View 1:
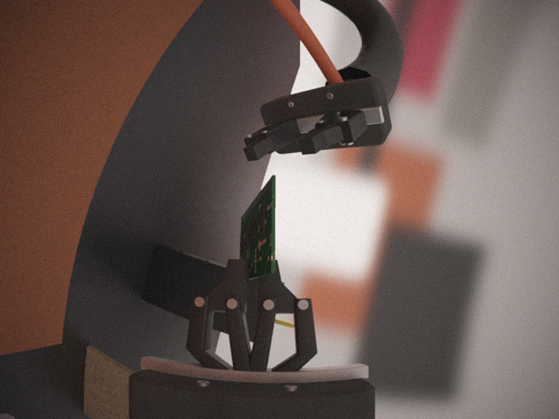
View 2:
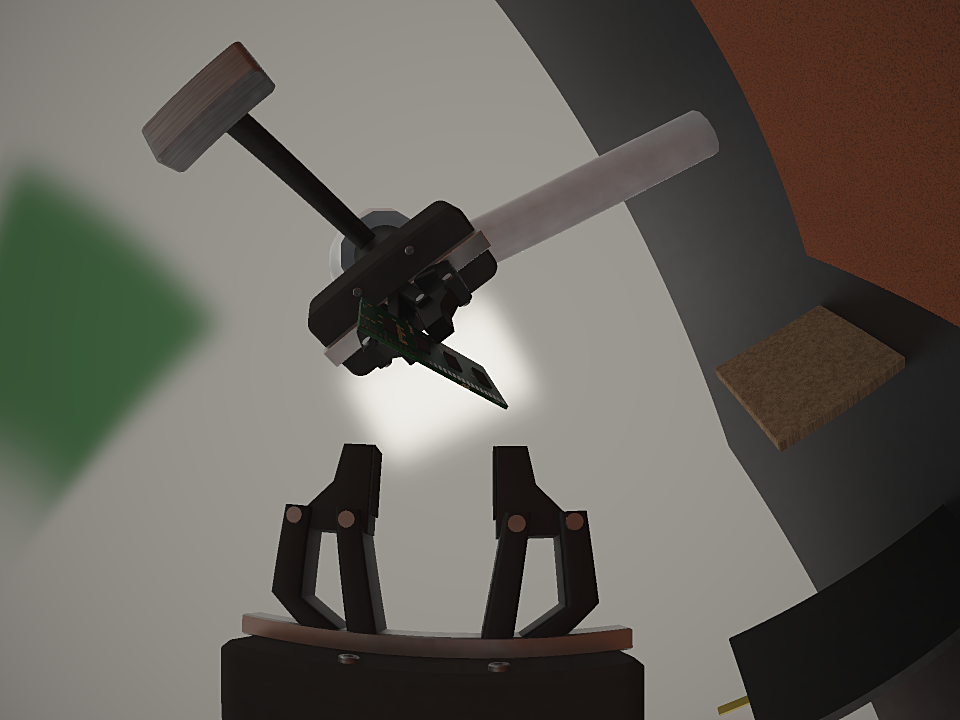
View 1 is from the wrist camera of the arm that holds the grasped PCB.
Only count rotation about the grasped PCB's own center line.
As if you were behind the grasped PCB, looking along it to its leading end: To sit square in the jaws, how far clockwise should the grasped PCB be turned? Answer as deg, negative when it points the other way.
-20
